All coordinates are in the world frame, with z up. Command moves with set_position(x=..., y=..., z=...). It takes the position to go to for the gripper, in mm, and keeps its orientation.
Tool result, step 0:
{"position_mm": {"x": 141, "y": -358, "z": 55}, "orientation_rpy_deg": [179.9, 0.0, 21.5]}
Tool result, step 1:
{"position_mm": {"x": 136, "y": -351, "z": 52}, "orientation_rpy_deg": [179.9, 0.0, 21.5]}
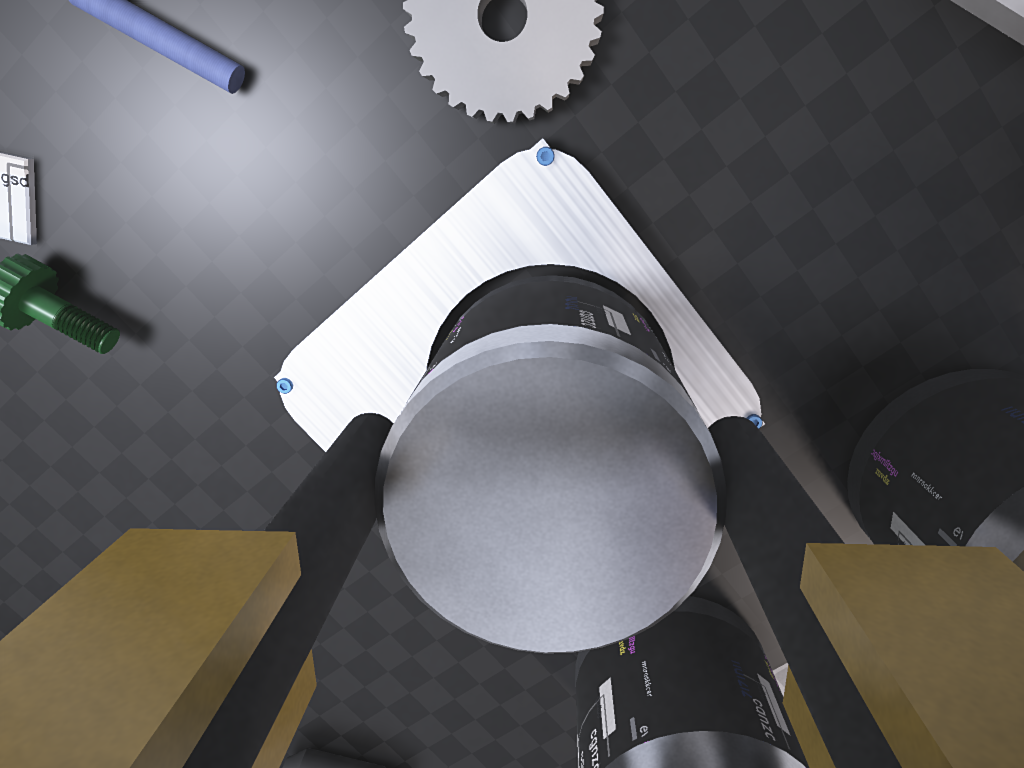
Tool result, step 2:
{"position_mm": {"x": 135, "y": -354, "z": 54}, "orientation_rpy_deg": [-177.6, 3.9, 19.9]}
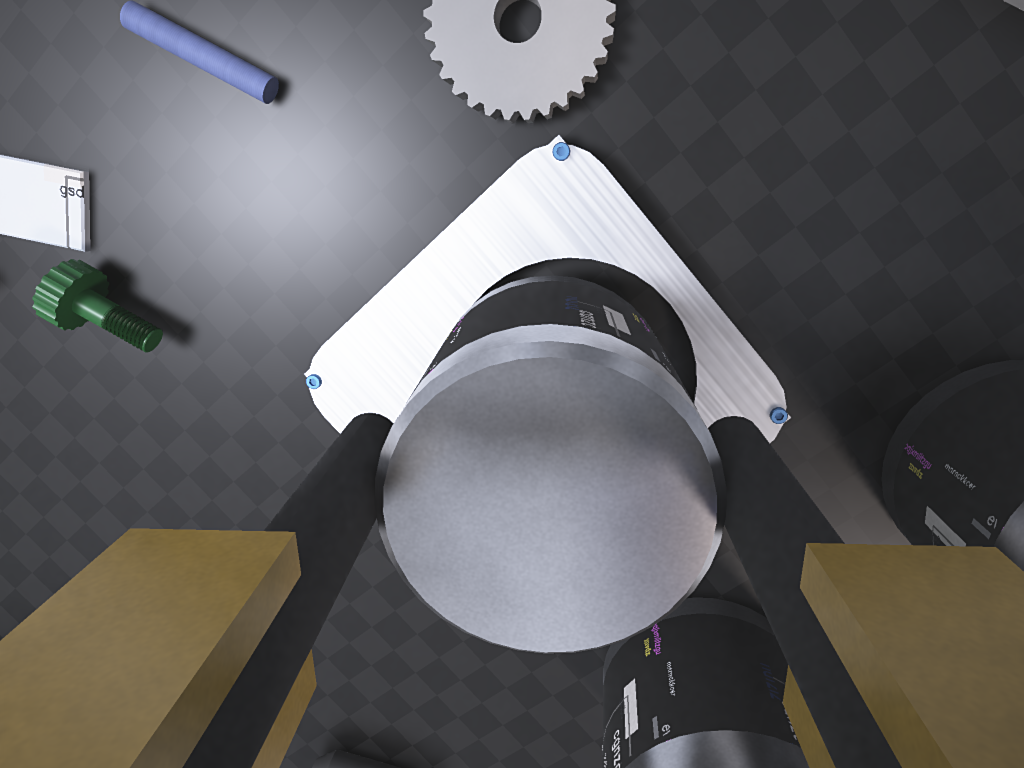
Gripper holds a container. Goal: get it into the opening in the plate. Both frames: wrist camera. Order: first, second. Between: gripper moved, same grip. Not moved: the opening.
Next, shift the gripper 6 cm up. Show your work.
Now at {"x": 135, "y": -354, "z": 54}
Move by {"x": 0, "y": 0, "z": 60}
x: 135 + 0 = 135
y: -354 + 0 = -354
z: 54 + 60 = 114
=> set_position(x=135, y=-354, z=114)
